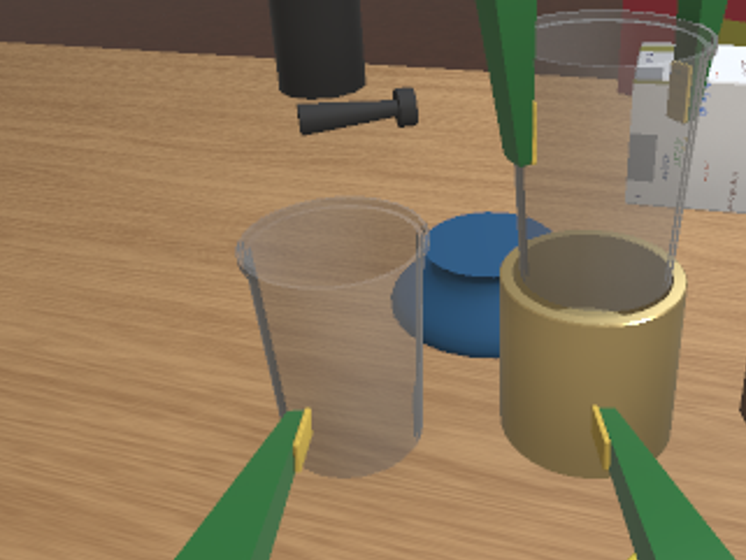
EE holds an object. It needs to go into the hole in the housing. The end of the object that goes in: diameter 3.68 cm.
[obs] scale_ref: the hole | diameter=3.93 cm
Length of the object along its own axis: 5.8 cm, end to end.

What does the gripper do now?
It's lined up and straight, so slide it straight in.
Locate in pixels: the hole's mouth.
(592, 272)
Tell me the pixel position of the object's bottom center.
(594, 270)
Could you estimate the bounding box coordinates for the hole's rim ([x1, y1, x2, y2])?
[512, 234, 673, 317]
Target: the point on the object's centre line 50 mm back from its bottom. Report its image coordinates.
(605, 73)
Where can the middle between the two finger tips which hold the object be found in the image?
(605, 139)
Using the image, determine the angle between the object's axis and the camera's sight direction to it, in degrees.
59°
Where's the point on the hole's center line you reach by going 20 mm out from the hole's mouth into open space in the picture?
(595, 199)
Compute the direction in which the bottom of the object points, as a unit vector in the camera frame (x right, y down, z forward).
[0.03, 0.89, 0.45]
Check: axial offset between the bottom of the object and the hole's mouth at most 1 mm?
Yes
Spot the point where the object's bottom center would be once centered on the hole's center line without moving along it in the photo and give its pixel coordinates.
(592, 270)
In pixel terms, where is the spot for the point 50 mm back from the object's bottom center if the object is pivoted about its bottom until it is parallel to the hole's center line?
(605, 73)
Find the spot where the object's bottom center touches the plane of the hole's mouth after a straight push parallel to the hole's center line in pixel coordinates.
(594, 272)
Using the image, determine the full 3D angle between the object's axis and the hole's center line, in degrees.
0°
